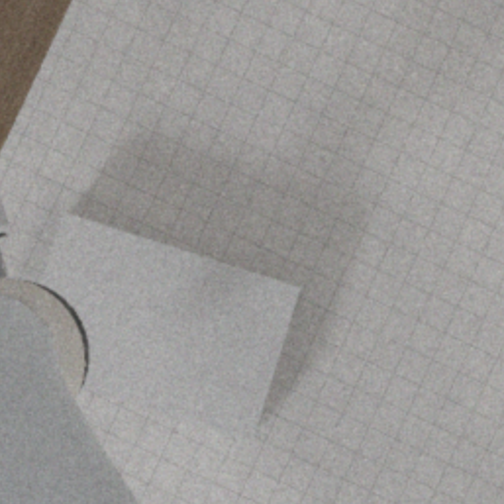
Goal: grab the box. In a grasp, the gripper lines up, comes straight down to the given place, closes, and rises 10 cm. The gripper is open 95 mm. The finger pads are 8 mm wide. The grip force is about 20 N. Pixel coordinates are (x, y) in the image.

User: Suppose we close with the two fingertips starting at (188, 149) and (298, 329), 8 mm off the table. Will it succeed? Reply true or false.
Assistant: false
